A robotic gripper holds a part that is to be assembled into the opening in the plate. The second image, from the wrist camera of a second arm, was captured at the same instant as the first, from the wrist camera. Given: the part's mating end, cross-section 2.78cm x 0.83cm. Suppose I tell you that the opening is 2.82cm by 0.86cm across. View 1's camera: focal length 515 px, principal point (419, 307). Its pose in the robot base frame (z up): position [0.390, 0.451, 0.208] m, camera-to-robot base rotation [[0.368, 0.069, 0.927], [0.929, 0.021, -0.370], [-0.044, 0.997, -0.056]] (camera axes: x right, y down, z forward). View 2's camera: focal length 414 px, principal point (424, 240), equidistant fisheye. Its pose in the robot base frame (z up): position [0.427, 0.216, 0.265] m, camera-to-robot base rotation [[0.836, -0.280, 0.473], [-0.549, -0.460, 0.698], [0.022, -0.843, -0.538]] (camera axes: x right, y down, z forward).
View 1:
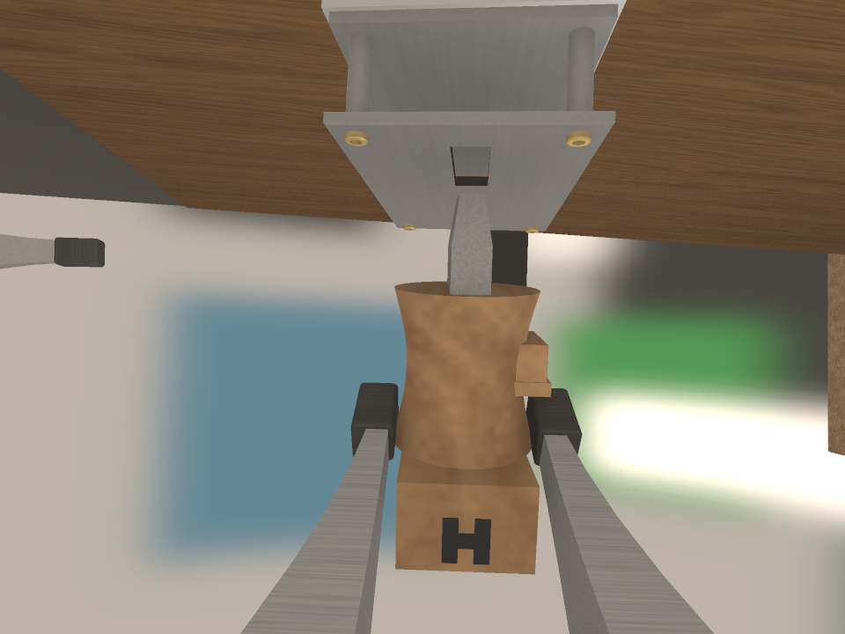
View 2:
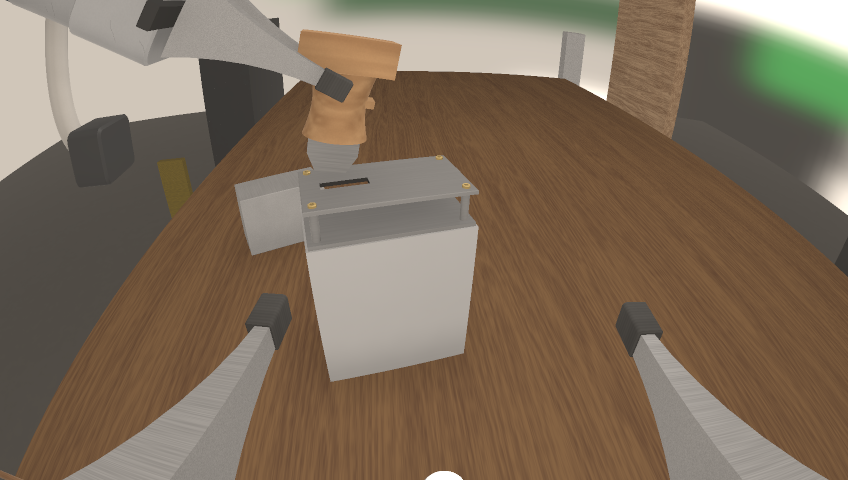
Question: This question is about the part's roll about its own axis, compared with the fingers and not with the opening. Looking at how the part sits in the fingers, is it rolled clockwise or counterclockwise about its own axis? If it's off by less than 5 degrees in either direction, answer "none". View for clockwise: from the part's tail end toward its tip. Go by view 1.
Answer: none
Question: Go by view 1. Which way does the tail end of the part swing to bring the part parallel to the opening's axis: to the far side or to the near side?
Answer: near side
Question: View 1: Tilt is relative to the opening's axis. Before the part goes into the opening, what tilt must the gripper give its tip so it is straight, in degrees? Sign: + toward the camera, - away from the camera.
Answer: -11°
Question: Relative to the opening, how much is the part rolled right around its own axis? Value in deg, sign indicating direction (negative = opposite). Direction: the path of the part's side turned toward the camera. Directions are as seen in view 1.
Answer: 5
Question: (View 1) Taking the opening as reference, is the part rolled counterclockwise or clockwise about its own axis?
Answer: clockwise
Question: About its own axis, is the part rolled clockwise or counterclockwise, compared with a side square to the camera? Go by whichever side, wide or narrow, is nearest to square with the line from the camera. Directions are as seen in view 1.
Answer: clockwise
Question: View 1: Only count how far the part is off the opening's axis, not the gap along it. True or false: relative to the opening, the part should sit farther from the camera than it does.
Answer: True
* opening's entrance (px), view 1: (470, 168)
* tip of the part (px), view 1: (469, 197)
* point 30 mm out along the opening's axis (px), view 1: (466, 292)
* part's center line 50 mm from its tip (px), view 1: (462, 411)
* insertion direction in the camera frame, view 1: [0.04, -1.00, 0.06]
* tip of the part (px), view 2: (329, 170)
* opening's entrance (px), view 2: (344, 183)
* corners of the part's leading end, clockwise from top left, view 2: (314, 167), (344, 170), (345, 173), (314, 170)
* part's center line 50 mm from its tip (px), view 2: (342, 81)
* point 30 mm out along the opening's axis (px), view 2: (341, 133)
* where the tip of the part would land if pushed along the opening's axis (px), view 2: (331, 185)
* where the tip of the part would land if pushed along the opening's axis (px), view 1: (471, 157)
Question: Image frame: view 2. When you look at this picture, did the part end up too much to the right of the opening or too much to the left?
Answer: left
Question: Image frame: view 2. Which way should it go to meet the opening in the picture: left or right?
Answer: Right
